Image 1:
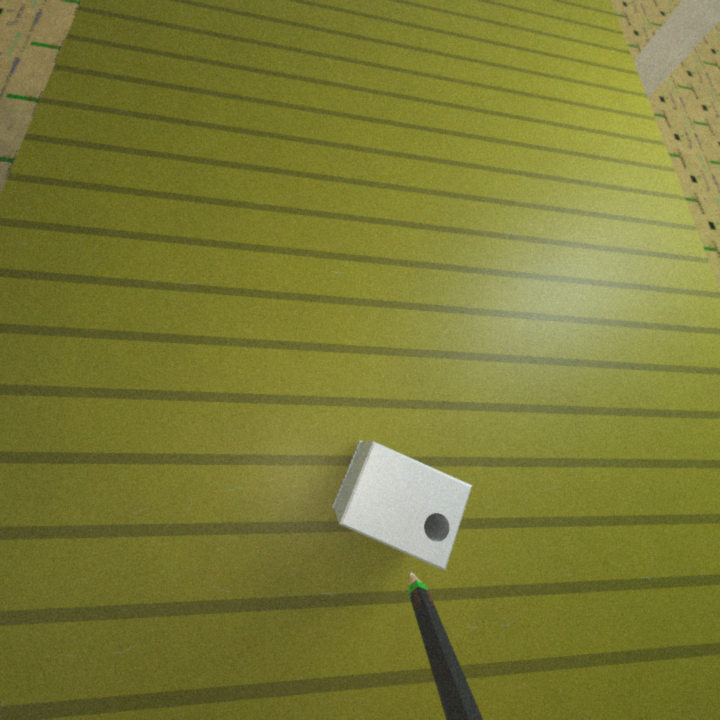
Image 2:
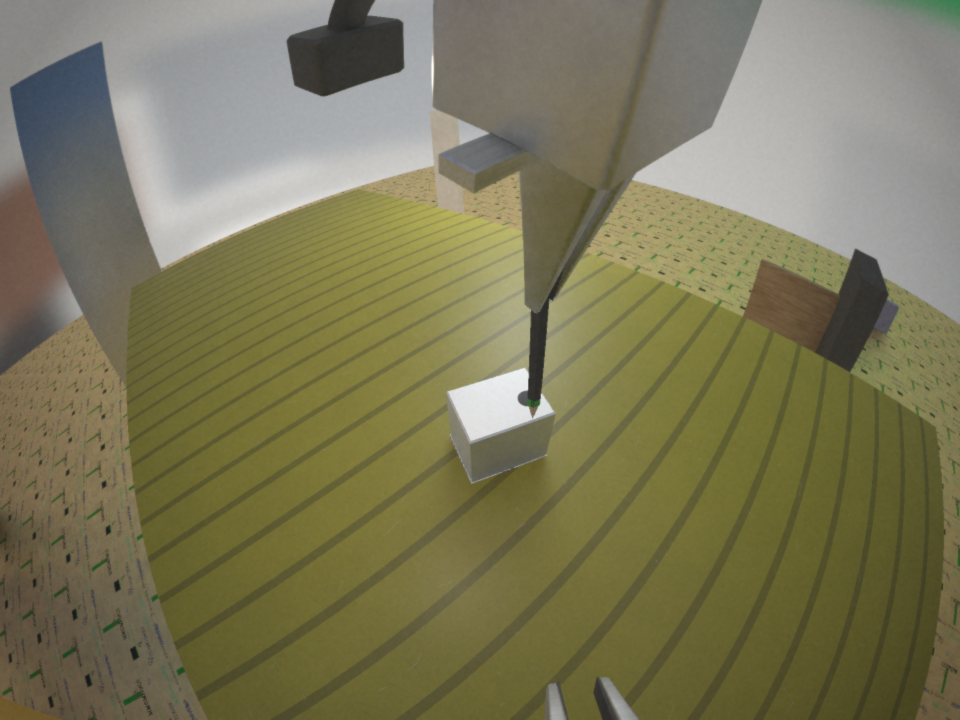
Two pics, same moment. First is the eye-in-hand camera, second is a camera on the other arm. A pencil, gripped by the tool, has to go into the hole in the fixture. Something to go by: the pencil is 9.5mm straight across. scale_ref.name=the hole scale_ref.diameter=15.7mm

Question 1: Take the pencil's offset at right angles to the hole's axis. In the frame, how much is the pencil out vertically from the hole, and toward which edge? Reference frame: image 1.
19.4 mm, toward the bottom edge
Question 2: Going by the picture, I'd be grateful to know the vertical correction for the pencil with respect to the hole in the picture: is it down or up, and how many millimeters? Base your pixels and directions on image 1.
Up, 19.4 mm
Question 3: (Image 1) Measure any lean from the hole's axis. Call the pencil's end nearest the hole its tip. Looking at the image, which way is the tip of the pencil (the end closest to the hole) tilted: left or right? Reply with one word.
right
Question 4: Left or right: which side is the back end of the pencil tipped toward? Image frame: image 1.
Left
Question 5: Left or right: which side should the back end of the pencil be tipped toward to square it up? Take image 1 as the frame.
Right
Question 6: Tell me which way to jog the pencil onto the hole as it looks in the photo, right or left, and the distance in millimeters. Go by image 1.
Right, 19.7 millimeters
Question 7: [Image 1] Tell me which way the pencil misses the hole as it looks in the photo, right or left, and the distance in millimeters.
Left, 19.7 millimeters
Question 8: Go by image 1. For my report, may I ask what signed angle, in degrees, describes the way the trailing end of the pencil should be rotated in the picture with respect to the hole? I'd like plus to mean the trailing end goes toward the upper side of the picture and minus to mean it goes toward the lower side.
+2.1°
